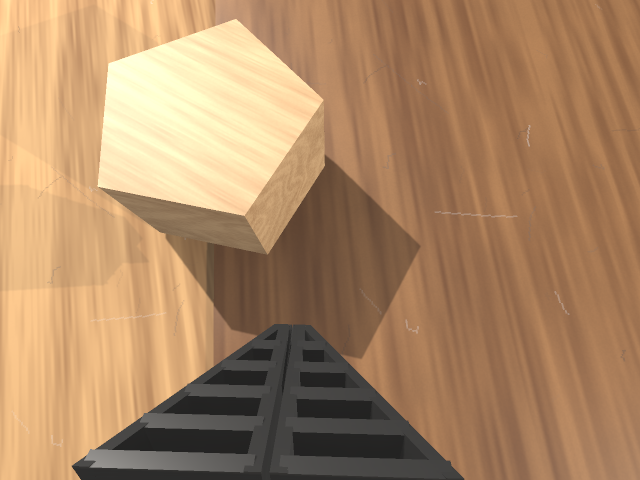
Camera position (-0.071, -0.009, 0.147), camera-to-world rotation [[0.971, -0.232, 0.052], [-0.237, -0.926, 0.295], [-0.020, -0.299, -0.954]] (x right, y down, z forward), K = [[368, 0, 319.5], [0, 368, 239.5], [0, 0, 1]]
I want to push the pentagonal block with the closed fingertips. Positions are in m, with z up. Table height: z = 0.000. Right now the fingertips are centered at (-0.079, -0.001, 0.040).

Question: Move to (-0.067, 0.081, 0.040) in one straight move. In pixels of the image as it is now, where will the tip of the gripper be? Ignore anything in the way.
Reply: (276, 91)

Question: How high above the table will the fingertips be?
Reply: 0.040 m

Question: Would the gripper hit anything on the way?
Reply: Yes.

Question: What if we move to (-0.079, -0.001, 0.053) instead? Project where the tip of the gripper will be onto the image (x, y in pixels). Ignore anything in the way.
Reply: (288, 329)

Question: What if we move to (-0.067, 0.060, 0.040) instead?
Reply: (289, 141)
